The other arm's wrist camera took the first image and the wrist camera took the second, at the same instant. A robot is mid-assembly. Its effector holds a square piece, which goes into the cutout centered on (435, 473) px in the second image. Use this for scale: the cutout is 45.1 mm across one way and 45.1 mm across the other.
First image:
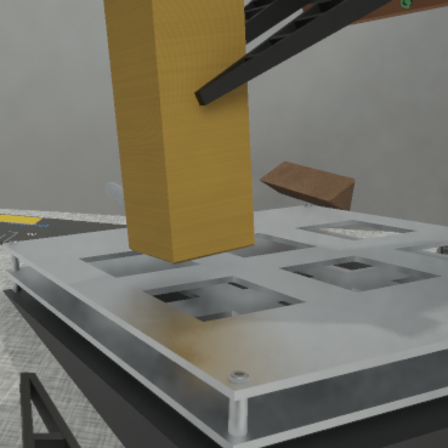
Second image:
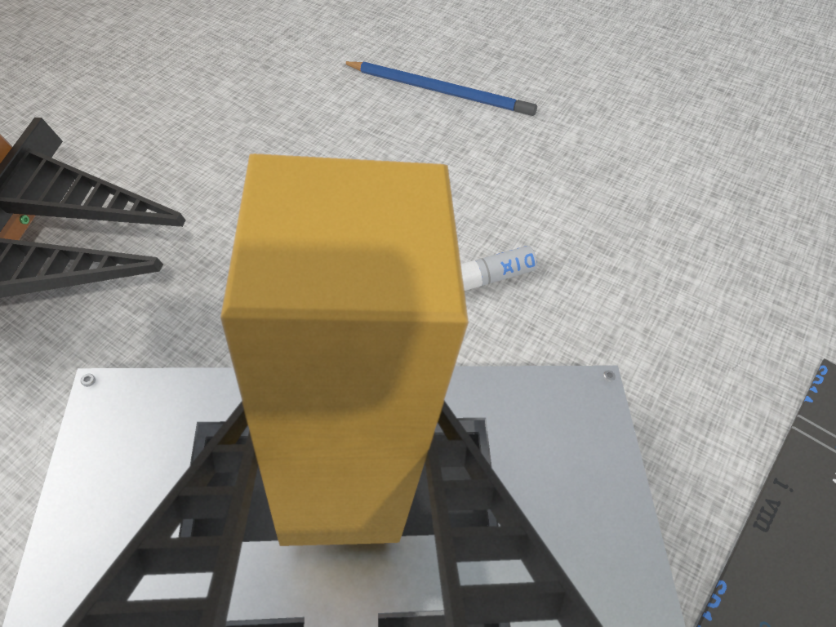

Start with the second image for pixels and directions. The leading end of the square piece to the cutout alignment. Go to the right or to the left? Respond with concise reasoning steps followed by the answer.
Tip at (341, 487), cutout at (435, 473)
Gap along the axis ≈ 12.0 mm
Pushed straight in, it lands at (342, 496)
Its miss has a component of 87.9 px to the left
Scale that way ≈ 2.64 px/mm
Offset = 87.9 / 2.64 = 33.3 mm
=> right
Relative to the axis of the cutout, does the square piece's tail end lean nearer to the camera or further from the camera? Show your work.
Tip at (341, 487)
50 mm back along its center line: (343, 425)
If it were straight, that would be at (337, 437)
The difference has a component of 12.9 px further from the camera
At about 3.37 px/mm, that's 12.9 / 3.37 = 3.8 mm
Its tail end leans asin(3.8 / 50) = 4° that way, so its tip points nearer to the camera
=> further
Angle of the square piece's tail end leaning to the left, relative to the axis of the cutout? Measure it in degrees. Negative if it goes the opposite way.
-1
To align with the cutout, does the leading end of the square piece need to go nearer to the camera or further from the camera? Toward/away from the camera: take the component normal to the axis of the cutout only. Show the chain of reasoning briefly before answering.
The second image: tip at (341, 487), cutout at (435, 473)
The first image: tip at (189, 248), cutout at (137, 261)
Let g be the gap along the axis, d the offset away from the second image's camera, and s the offset to the right in the second image
s ≈ -33.3 mm
In the second image it looks -16.3 mm out along the axis: 0.31 g + 0.93 d + 0.21 s = -16.3
In the first image it looks 5.1 mm out along the axis: 0.97 g - 0.07 d + 0.23 s = 5.1
Solving: g = 12.1 mm, d = -14.1 mm
=> further
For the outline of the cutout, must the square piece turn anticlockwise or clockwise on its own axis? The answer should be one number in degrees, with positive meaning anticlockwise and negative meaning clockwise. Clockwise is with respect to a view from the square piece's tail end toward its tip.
0
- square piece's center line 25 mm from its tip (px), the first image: (185, 192)
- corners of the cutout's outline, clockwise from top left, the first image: (77, 258), (154, 247), (201, 264), (116, 277)
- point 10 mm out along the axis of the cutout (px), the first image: (136, 241)
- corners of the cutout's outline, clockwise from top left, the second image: (375, 419), (486, 417), (499, 532), (377, 537)
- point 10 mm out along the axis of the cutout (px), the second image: (438, 465)
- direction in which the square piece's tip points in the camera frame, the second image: [-0.12, 0.60, 0.79]
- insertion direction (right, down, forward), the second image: [-0.09, 0.54, 0.84]
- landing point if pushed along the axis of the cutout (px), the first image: (189, 274)
